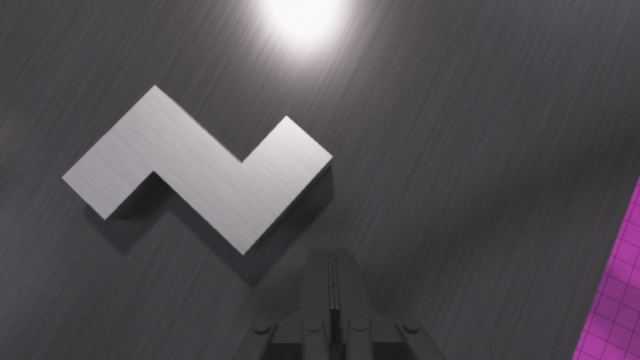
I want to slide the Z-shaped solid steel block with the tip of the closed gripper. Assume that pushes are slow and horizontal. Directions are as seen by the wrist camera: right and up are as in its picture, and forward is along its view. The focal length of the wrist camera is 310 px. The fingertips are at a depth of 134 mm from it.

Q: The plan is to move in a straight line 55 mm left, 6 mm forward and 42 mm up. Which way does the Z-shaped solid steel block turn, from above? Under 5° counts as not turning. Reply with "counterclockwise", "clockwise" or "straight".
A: straight
